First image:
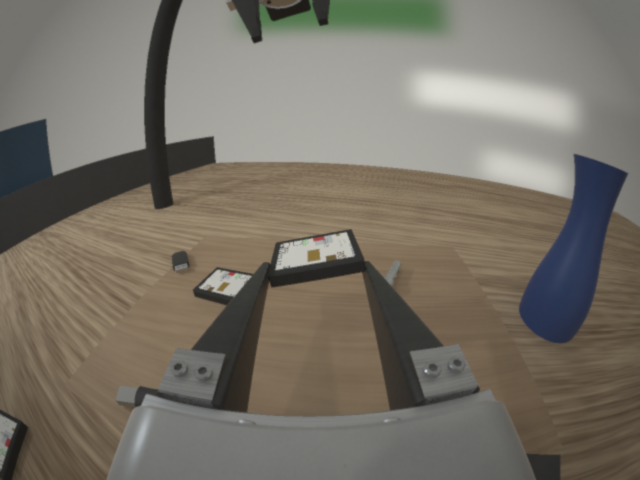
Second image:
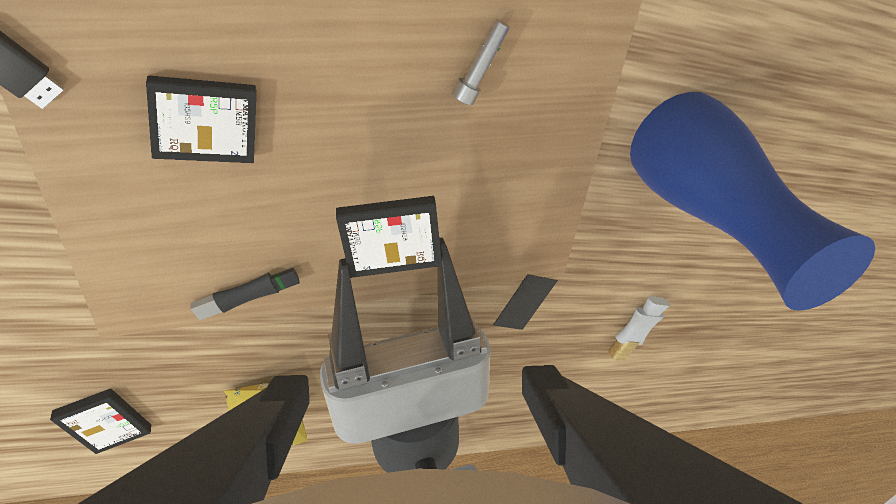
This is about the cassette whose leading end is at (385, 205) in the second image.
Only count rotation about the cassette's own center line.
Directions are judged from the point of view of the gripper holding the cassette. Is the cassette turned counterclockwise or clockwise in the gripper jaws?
counterclockwise
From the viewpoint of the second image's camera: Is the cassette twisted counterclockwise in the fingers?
no
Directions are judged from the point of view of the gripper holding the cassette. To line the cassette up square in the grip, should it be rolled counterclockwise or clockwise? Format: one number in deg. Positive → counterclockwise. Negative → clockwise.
-10
